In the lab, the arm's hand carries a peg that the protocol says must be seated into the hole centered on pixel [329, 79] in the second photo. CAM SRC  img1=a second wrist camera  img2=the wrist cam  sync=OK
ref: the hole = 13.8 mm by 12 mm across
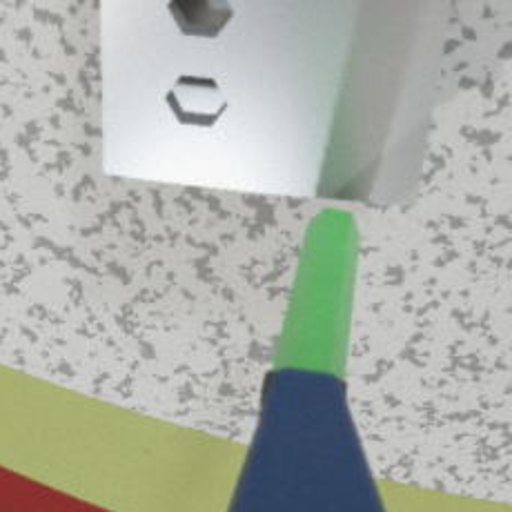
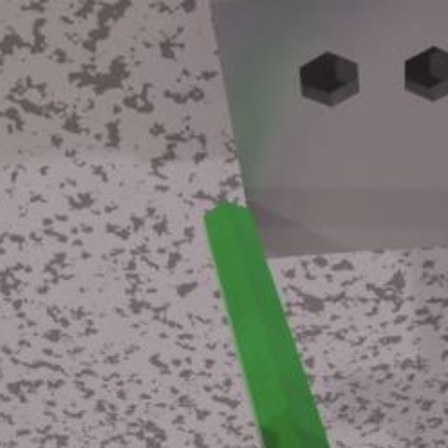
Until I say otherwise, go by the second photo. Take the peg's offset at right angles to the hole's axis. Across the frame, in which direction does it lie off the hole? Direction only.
left

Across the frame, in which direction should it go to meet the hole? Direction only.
right

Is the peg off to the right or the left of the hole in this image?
The left

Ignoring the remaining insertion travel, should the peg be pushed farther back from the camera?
No.

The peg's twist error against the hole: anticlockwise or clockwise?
The twist error is clockwise.

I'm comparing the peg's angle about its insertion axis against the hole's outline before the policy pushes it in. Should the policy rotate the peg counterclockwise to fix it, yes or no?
Yes.

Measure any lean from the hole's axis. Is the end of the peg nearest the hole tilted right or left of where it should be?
left

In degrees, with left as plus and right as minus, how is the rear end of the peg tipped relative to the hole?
-12°

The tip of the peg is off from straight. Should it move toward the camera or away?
toward

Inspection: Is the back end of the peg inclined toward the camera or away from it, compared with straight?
The back end is inclined 6° toward the camera.

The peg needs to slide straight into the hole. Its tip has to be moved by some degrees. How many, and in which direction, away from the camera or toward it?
6 degrees, toward the camera.
